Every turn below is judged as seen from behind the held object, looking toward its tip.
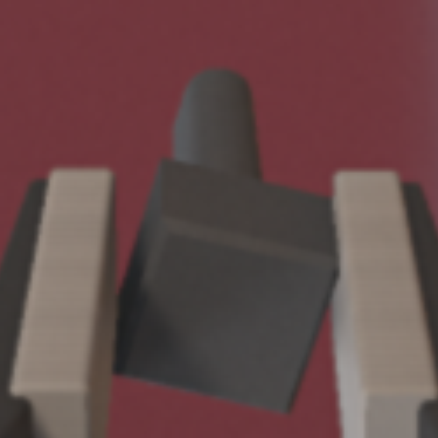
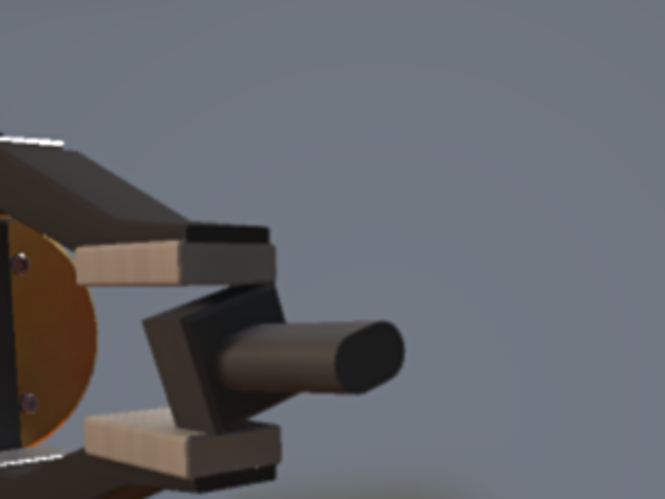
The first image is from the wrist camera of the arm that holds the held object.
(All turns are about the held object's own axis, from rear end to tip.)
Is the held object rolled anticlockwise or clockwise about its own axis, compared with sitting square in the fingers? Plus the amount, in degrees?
16.2° clockwise
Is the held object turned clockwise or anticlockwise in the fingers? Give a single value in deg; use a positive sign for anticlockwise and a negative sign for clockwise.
-16.2
